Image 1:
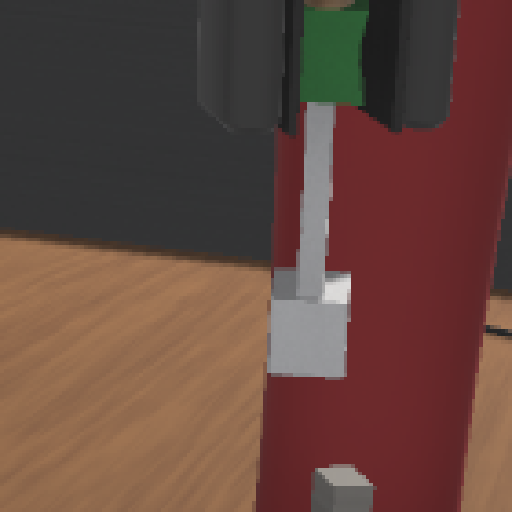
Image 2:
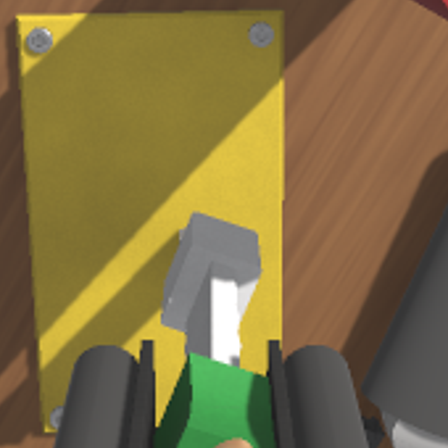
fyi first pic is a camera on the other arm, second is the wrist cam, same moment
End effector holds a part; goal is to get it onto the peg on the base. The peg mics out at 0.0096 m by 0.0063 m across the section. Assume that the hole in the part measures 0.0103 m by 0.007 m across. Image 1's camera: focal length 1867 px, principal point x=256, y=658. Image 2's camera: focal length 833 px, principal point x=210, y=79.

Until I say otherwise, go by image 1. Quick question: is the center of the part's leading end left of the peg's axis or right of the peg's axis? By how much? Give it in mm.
Left, 7.3 mm
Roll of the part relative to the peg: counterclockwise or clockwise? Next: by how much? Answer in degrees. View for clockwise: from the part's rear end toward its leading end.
Clockwise, 21°
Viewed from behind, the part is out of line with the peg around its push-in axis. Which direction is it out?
Clockwise
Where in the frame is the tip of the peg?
x=343, y=476
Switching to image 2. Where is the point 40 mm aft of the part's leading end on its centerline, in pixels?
x=210, y=412
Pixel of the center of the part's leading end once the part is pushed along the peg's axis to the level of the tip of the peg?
x=206, y=231
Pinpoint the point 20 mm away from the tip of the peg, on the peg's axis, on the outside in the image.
x=210, y=401
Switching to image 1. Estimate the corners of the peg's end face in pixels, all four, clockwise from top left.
x=313, y=467, x=351, y=466, x=374, y=486, x=335, y=487
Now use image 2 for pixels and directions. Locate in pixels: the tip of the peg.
x=203, y=341
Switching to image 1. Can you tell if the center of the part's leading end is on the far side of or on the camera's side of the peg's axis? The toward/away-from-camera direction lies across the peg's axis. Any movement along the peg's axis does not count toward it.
Far side
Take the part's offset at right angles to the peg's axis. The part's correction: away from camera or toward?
Toward the camera.
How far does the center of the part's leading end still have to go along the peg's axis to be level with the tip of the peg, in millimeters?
12.2 mm
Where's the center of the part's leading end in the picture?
x=307, y=359
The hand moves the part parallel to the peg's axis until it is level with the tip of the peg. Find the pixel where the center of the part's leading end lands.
x=300, y=433
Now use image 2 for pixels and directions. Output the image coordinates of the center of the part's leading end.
x=210, y=258
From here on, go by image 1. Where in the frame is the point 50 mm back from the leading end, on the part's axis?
x=324, y=37
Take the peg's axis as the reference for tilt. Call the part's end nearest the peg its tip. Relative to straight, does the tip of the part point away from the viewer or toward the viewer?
away
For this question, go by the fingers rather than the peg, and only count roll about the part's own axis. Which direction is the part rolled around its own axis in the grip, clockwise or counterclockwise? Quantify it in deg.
Clockwise, 20°
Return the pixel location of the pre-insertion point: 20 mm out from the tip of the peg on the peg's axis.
x=356, y=347
